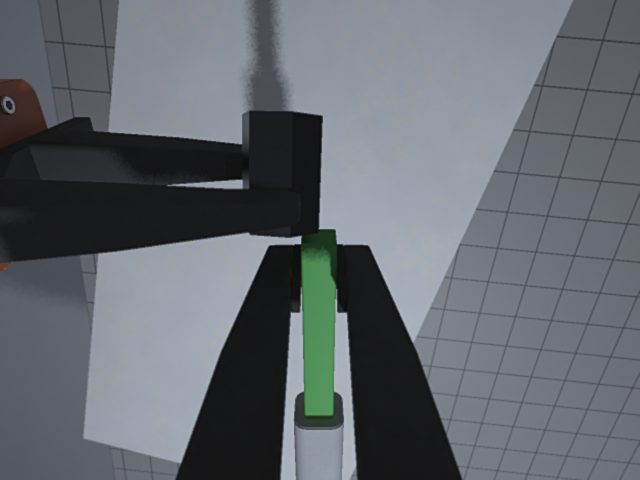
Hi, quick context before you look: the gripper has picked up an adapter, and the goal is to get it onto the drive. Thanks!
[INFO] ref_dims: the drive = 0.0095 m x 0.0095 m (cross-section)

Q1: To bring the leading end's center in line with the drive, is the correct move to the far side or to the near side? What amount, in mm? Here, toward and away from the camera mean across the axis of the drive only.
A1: Far side, 1.1 mm
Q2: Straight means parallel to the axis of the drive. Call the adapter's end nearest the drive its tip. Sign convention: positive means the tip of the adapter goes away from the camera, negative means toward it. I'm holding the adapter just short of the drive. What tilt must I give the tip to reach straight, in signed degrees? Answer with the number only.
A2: 13
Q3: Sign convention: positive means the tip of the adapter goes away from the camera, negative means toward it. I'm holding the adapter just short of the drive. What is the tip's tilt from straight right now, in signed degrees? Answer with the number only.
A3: -13
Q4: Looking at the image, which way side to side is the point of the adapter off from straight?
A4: Left
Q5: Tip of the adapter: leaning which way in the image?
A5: Left
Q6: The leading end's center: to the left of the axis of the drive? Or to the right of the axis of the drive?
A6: Left
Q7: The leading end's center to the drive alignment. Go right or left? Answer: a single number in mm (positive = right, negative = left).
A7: 10.3
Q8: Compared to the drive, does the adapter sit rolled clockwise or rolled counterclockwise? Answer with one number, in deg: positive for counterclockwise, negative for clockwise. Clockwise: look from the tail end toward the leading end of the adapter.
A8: -11
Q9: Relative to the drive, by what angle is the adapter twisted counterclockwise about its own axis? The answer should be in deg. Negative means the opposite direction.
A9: -11
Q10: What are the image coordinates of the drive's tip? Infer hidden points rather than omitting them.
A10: [318, 236]
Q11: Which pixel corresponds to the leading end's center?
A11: [280, 230]
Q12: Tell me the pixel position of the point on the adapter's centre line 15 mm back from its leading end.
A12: [280, 173]
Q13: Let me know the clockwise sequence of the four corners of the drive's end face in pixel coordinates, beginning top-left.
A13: [302, 229], [335, 229], [337, 243], [300, 243]
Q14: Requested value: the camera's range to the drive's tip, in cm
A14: 11.3 cm
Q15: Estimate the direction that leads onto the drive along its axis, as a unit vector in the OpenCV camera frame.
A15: [0.00, 0.90, 0.43]
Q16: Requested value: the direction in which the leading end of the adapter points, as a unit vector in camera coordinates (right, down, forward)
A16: [-0.03, 0.98, 0.21]
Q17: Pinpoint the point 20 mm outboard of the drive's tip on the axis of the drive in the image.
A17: [318, 163]
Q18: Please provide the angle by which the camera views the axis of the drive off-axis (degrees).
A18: 66°
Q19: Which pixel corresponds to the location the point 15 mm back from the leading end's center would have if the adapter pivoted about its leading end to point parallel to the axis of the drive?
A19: [277, 175]
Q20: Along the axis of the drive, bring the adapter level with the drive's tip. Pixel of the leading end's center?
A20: [280, 238]
